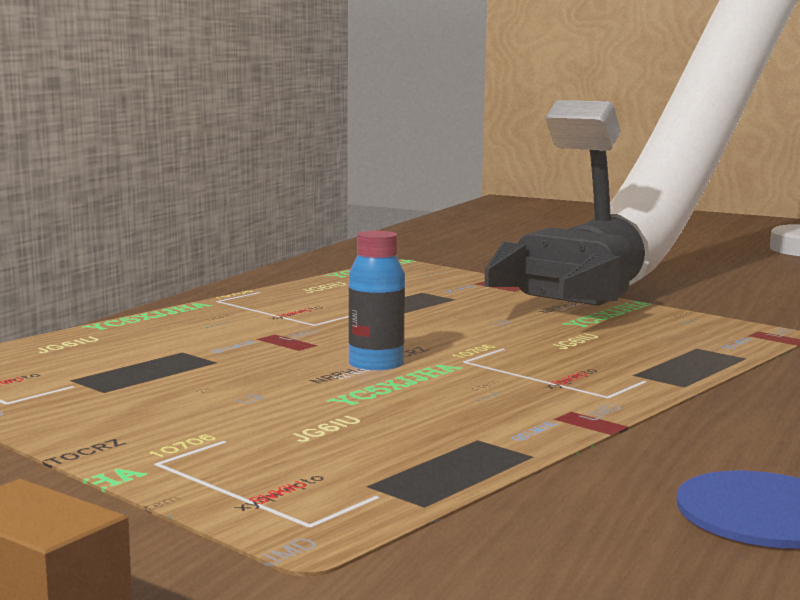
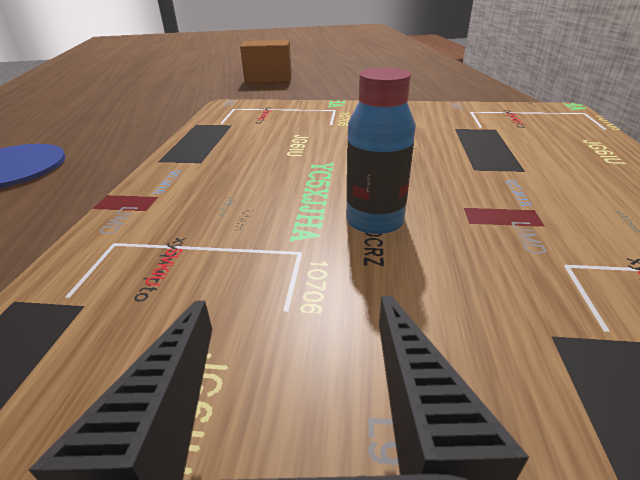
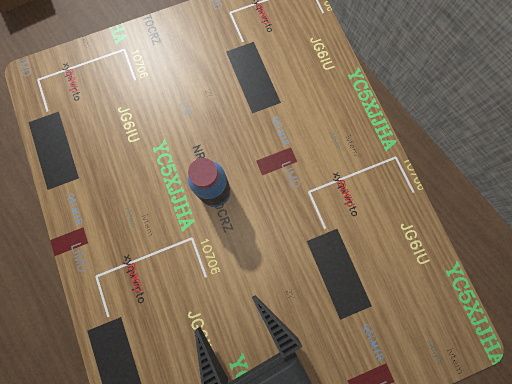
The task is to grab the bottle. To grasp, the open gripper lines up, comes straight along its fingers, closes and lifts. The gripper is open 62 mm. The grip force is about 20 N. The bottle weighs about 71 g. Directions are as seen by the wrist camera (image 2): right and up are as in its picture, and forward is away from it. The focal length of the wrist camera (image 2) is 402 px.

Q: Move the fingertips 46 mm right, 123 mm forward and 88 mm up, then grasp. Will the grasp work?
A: Yes.

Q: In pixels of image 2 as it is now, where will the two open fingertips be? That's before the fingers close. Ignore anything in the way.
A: [328, 149] and [420, 147]
